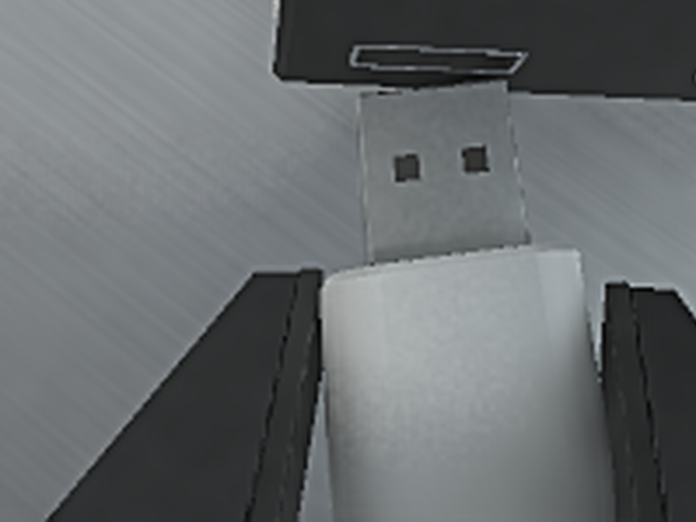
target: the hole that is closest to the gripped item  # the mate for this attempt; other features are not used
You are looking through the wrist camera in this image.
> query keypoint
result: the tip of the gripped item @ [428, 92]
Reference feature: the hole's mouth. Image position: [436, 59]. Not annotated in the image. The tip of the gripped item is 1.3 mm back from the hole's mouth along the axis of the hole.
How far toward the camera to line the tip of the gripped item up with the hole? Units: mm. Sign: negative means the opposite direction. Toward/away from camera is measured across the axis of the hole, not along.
4.6
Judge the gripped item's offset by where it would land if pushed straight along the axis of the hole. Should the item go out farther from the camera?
No
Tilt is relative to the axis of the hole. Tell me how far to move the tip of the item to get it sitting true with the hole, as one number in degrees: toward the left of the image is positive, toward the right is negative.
-7°
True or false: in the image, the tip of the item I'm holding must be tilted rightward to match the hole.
True
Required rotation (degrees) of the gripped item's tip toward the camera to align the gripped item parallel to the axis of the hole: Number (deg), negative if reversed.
-1
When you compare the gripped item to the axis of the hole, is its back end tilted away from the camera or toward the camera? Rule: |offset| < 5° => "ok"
ok
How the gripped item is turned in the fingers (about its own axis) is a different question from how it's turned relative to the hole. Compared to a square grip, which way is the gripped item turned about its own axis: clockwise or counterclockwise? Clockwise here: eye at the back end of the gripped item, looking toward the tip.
clockwise
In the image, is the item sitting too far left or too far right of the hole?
Left
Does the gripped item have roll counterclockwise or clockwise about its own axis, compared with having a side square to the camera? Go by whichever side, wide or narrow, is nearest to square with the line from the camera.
clockwise
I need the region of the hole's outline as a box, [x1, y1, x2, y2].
[353, 46, 522, 72]
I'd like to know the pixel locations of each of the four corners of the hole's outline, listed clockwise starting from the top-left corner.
[360, 46], [522, 54], [507, 72], [353, 64]
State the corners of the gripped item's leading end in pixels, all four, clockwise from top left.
[356, 93], [505, 78], [495, 92], [352, 107]
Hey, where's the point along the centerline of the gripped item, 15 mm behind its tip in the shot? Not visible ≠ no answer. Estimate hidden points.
[453, 309]
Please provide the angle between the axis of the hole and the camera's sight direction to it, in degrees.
75°
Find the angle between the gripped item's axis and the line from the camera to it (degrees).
78°
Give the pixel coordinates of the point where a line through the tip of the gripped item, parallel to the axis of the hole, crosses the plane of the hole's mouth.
[428, 75]
